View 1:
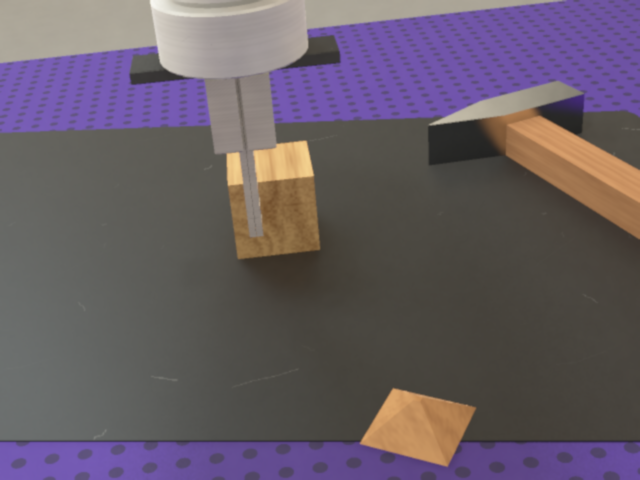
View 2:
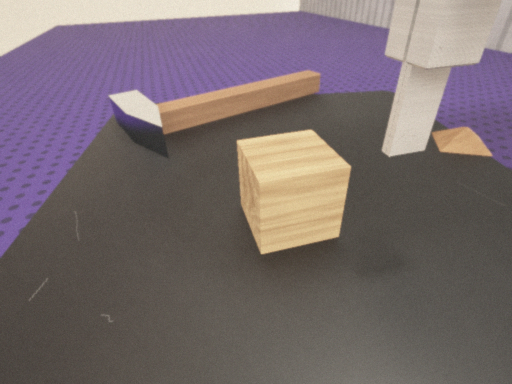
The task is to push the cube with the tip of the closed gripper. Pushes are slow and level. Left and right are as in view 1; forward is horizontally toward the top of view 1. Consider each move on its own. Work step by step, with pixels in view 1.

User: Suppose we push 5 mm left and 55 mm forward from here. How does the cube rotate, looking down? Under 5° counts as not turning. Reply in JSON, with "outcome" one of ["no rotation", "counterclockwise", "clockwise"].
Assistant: Center of mass: [272, 198]
Path: [255, 226] to [251, 177]
Looking along the push, its line passes 10 mm left of the center of mass.
Pushing on the left turns it clockwise.
Answer: {"outcome": "clockwise"}

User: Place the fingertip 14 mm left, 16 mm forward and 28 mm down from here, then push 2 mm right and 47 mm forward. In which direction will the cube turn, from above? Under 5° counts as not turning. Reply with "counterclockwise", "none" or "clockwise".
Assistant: Center of mass: [272, 198]
Path: [237, 260] to [246, 216]
Looking along the push, its line passes 16 mm left of the center of mass.
Pushing on the left turns it clockwise.
Answer: clockwise
